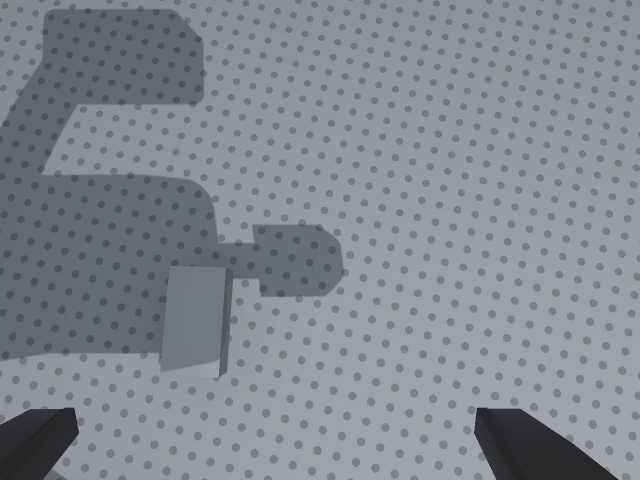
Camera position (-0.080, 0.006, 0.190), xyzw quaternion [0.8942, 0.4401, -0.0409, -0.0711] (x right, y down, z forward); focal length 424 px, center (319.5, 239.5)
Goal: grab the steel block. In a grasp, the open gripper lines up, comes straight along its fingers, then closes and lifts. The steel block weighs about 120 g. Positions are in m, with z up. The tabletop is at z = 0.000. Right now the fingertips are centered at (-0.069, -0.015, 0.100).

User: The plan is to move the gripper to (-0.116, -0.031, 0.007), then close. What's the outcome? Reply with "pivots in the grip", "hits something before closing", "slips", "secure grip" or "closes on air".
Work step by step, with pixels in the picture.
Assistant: Open fingertips: (110, 295) and (296, 295)
Their height above the table: 0.007 m
Way in: clear.
The fingers overlap it by 0.010 m from their tips.
Width at the pads: 0.023 m
Once gripped, the pads press on it head-on.
Weight: about 120 g
Center of mass: (198, 320)
The pads can hold that.
Answer: secure grip

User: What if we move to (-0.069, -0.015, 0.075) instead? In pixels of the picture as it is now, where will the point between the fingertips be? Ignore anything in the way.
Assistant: (286, 395)

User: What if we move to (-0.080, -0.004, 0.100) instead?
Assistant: (283, 340)

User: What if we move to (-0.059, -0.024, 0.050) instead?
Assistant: (287, 422)

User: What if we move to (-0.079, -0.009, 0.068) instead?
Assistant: (283, 345)

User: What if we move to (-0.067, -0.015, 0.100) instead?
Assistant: (280, 426)

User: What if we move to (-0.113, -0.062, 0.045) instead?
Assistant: (102, 356)
